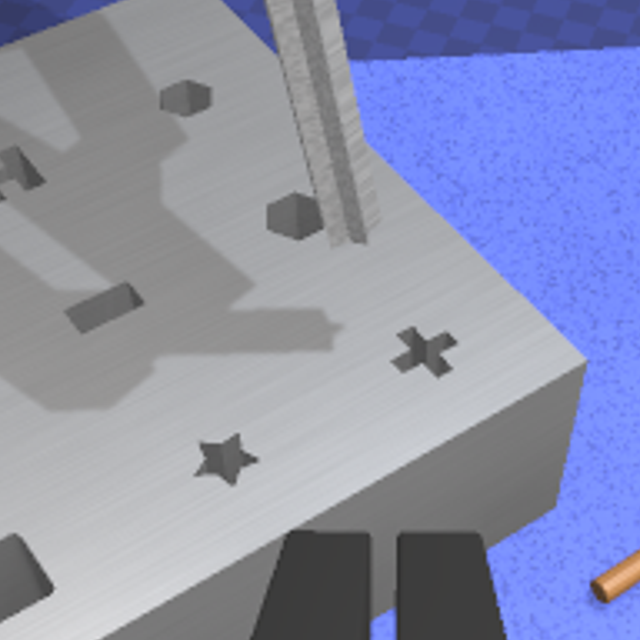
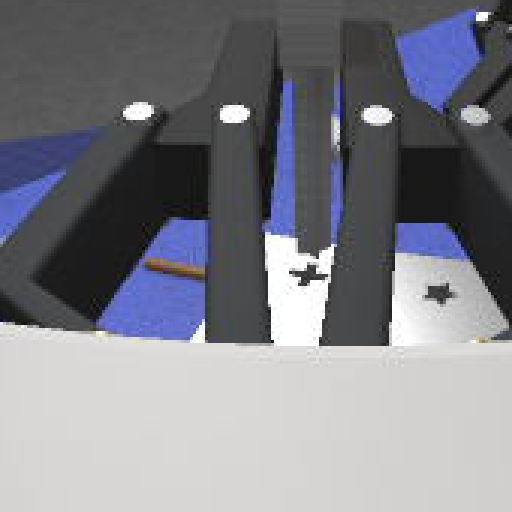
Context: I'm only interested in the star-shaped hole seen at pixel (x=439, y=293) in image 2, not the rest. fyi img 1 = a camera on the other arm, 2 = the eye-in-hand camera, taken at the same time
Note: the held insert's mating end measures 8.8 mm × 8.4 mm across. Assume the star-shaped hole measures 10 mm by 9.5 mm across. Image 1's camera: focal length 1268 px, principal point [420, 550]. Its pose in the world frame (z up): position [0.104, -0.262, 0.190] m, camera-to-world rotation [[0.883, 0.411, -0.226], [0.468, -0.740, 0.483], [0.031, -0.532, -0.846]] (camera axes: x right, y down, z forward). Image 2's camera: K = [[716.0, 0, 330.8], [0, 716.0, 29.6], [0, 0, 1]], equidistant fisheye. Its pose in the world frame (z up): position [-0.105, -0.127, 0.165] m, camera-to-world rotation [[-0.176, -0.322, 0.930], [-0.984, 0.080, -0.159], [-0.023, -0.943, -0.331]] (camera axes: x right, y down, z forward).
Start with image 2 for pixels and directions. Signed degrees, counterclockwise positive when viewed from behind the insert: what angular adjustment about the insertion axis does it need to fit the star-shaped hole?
-16
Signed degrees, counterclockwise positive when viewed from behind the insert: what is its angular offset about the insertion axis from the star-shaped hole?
+16
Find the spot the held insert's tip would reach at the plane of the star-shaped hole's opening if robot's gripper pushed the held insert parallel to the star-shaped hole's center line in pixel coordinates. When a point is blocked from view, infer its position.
[315, 304]
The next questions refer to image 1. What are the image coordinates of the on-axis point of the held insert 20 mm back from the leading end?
[322, 108]
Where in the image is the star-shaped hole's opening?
[225, 459]
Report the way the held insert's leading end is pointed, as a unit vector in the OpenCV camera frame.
[0.15, 0.61, 0.78]
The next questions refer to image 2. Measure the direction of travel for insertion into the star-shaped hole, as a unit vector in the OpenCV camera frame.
[0.02, 0.94, 0.33]
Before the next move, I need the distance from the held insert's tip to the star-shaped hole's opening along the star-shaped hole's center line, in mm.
19.0
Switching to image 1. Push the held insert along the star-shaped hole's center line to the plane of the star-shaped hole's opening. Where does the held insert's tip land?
[353, 320]
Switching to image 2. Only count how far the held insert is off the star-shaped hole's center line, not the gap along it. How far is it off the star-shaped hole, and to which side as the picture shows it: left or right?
32.1 mm to the left
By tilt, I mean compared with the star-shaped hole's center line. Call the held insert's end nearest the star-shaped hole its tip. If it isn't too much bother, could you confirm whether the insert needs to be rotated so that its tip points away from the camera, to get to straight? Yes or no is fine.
No
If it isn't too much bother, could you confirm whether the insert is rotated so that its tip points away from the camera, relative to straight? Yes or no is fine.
Yes
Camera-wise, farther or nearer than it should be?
Nearer
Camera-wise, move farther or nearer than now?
Farther
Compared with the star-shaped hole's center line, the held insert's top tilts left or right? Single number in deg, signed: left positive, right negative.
-3
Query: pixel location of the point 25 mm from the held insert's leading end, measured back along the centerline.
[311, 171]
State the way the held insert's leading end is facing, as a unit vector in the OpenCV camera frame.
[-0.01, 0.86, 0.52]
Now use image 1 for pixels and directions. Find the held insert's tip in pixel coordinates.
[351, 230]
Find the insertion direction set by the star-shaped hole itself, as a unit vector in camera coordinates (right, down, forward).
[-0.03, 0.53, 0.85]
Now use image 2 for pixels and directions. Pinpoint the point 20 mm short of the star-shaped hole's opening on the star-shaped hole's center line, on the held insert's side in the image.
[443, 232]
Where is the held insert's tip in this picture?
[312, 246]
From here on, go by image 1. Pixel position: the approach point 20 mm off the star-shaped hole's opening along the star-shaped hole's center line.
[210, 369]
